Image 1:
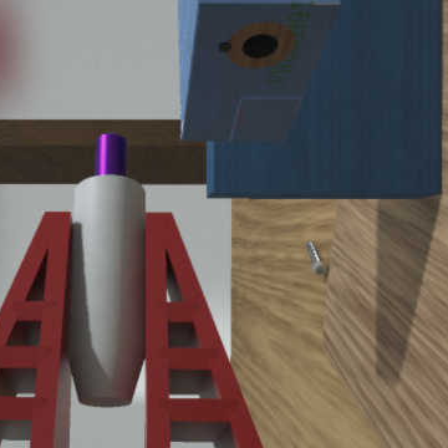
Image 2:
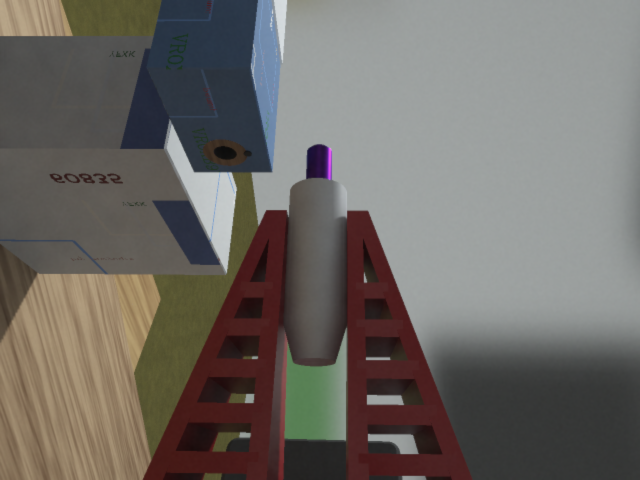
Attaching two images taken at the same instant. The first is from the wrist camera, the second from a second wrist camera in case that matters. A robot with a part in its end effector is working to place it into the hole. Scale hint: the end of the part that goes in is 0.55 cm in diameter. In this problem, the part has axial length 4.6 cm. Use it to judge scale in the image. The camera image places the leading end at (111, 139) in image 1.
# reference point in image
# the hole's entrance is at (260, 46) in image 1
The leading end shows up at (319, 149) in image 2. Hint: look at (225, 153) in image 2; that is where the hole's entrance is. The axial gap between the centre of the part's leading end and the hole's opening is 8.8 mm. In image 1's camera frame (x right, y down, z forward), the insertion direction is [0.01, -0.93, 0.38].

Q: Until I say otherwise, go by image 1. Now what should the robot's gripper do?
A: Shift the part 25.4 mm to the right and 11.4 mm nearer to the camera. Then slide it straight in.
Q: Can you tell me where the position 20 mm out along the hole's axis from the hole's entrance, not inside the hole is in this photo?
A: (269, 153)
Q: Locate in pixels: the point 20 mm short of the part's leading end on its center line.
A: (109, 241)
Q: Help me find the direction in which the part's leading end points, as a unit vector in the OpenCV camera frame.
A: [0.01, -0.91, 0.41]
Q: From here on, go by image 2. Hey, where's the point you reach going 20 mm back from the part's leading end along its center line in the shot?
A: (317, 231)
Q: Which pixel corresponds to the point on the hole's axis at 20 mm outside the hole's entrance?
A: (216, 223)
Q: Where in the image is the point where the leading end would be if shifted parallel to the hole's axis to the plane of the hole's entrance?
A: (320, 117)
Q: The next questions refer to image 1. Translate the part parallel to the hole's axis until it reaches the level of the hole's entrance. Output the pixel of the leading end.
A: (112, 97)
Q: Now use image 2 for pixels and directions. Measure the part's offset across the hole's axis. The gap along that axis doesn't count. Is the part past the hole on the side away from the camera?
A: No
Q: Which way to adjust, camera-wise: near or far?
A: Far.
